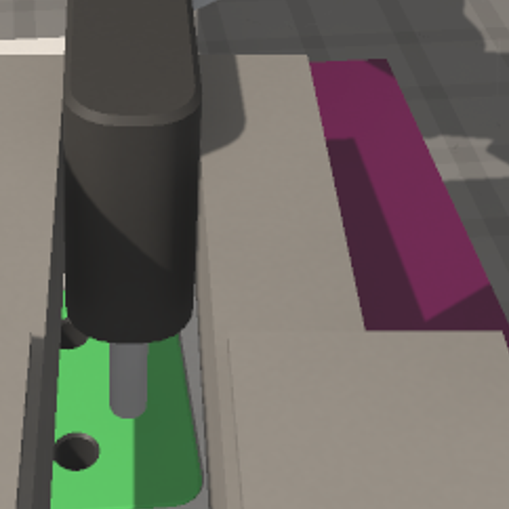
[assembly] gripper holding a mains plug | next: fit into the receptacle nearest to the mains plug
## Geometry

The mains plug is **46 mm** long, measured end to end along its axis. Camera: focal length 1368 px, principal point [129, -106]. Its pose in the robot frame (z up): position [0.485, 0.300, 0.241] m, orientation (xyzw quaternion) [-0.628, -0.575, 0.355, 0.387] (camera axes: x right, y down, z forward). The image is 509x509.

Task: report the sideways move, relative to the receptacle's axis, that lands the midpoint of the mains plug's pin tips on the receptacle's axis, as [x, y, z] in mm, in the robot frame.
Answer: [1.2, -6.9, 0.0]

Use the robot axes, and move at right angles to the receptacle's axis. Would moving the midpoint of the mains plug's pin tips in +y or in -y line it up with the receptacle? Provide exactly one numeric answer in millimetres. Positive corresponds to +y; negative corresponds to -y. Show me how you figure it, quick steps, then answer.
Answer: Move right ≈ -6.9 mm, along [0.06, 1.00, 0.00]
Move away from the camera ≈ -1.6 mm, along [-1.00, 0.06, 0.00]
y: -6.9 × 1.0 + -1.6 × 0.06 = -7.0 mm
So: -7.0

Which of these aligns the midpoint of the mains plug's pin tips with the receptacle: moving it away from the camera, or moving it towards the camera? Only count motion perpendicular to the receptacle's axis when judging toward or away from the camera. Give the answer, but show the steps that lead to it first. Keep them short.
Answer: Bottom at [126, 347], receptacle at [71, 389]
Gap along the axis ≈ 5.2 mm
Pushed straight in, it lands at [126, 378]
Its miss has a component of 9.8 px away from the camera
Scale that way ≈ 6.15 px/mm
Offset = 9.8 / 6.15 = 1.6 mm
So: Towards

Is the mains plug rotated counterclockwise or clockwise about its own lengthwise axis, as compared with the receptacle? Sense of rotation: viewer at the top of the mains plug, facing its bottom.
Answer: Clockwise

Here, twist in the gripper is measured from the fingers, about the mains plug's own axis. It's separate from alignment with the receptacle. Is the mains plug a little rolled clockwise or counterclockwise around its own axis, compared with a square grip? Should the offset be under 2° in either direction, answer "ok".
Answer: ok

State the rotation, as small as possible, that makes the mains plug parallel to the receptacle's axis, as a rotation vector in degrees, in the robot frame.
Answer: [1, 0, 0]

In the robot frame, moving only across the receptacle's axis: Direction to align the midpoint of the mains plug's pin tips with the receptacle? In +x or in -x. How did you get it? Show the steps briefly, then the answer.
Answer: Move right ≈ -6.9 mm, along [0.06, 1.00, 0.00]
Move away from the camera ≈ -1.6 mm, along [-1.00, 0.06, 0.00]
x: -6.9 × 0.06 + -1.6 × -1.0 = 1.2 mm
So: +x

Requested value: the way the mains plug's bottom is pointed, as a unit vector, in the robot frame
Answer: [0.00, -0.01, -1.00]

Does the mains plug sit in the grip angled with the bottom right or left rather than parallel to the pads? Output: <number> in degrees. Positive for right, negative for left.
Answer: -1
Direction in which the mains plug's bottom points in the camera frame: [-0.01, 0.90, 0.45]
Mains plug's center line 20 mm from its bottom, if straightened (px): [126, 220]
